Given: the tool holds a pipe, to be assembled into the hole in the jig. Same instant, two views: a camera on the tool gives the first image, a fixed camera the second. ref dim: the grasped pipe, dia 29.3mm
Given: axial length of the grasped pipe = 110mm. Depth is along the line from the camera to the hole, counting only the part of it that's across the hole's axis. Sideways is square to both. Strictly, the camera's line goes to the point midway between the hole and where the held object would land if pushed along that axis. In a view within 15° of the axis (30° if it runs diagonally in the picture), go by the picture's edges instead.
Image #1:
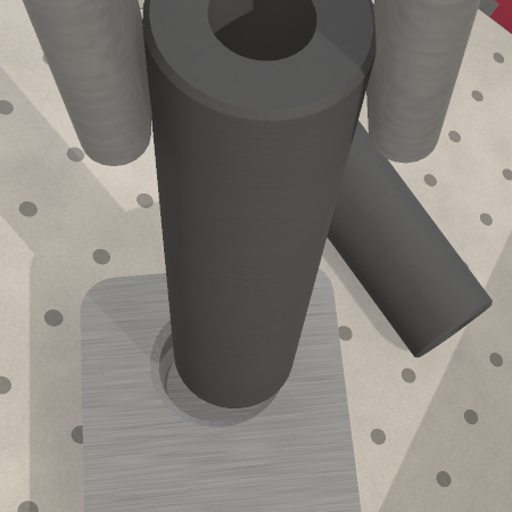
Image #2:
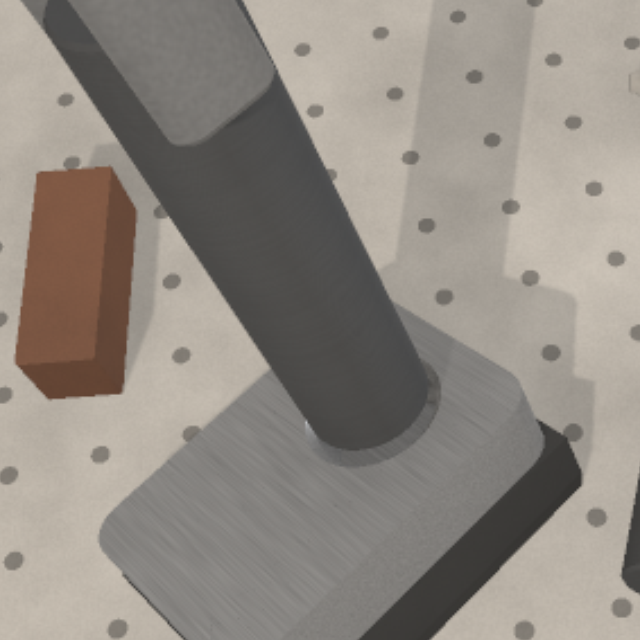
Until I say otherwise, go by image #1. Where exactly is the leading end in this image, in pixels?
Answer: (234, 351)

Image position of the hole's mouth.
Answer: (218, 361)

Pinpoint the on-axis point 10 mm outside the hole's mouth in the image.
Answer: (215, 346)

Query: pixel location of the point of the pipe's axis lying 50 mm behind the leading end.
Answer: (242, 252)

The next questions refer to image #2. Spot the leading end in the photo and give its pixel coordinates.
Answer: (367, 396)

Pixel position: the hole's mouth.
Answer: (372, 407)

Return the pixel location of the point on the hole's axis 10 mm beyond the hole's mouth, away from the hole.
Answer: (355, 381)

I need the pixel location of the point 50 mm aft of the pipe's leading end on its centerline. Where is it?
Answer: (282, 249)

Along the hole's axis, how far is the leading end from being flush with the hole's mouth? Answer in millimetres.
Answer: 8.2 mm

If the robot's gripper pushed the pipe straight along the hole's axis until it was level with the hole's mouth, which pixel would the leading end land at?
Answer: (380, 418)

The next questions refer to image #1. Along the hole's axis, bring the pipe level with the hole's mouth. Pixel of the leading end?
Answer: (236, 363)

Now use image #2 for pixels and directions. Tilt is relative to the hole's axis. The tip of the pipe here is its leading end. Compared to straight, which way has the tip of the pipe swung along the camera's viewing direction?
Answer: Away from the camera

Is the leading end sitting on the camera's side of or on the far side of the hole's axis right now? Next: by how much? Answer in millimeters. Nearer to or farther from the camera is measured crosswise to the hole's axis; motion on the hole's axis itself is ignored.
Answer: Camera's side, 4.5 mm

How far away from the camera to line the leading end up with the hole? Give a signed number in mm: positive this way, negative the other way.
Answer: 4.5

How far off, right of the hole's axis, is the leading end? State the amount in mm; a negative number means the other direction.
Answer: 0.4

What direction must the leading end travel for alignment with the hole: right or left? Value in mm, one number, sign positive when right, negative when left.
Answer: -0.4

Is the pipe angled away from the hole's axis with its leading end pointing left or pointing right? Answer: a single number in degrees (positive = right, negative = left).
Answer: -1

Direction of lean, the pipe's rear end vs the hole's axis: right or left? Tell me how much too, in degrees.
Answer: Right, 1°
